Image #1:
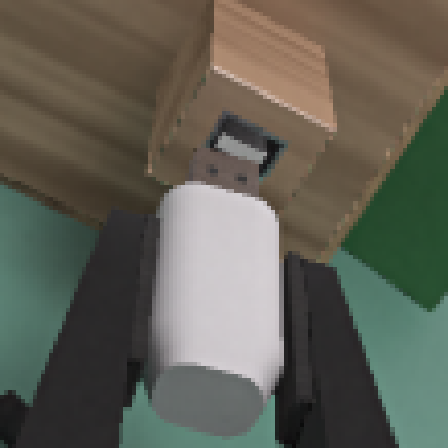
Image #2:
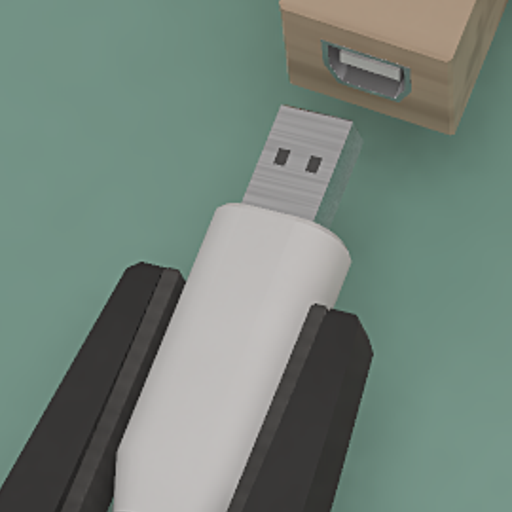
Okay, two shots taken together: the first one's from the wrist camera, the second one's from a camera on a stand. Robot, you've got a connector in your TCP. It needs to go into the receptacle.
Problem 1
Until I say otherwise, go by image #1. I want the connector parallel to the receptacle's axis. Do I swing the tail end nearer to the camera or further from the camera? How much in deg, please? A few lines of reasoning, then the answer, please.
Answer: Tip at (219, 178)
30 mm back along its center line: (212, 311)
If it were straight, that would be at (216, 302)
The difference has a component of 8.7 px further from the camera
At about 8.16 px/mm, that's 8.7 / 8.16 = 1.1 mm
Its tail end leans asin(1.1 / 30) = 2° that way, so its tip points nearer to the camera
=> 2° nearer
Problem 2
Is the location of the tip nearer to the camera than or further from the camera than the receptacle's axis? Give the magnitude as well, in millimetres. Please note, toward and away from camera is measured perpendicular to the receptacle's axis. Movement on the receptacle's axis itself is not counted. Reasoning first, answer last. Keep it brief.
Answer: Image #1: tip at (219, 178), receptacle at (240, 153)
Image #2: tip at (326, 127), receptacle at (367, 73)
Let g be the gap along the axis, d the offset away from image #1's camera, and s the offset to the right in image #1
s ≈ -2.6 mm
In image #1 it looks 3.1 mm out along the axis: 0.42 g + 0.91 d + 0.02 s = 3.1
In image #2 it looks 6.7 mm out along the axis: 0.91 g + 0.31 d - 0.26 s = 6.7
Solving: g = 6.5 mm, d = 0.5 mm
=> 0.5 mm further
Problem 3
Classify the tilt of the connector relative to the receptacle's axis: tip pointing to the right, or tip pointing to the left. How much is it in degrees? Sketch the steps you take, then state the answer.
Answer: Tip at (219, 178)
30 mm back along its center line: (212, 311)
If it were straight, that would be at (216, 302)
The difference has a component of 4.3 px to the left
At about 9.55 px/mm, that's 4.3 / 9.55 = 0.5 mm
Its tail end leans asin(0.5 / 30) = 1° that way, so its tip points to the right
=> 1° right
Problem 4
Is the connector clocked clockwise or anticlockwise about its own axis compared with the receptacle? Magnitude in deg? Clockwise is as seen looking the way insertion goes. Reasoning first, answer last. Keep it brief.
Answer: Across its tip, its midline runs from (188, 169) to (250, 186)
Matched to the receptacle, that would run from (191, 164) to (247, 192)
So it's rolled about 12° anticlockwise
=> 12° anticlockwise
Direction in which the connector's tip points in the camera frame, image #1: [0.00, -0.50, 0.87]
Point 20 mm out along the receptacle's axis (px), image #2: (296, 243)
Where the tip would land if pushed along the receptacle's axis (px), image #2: (349, 74)
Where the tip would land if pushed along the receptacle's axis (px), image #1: (220, 156)
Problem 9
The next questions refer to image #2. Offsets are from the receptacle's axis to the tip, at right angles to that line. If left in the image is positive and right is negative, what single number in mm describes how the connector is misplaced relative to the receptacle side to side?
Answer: +1.6 mm
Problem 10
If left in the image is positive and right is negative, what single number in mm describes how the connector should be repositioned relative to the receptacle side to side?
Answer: -1.6 mm
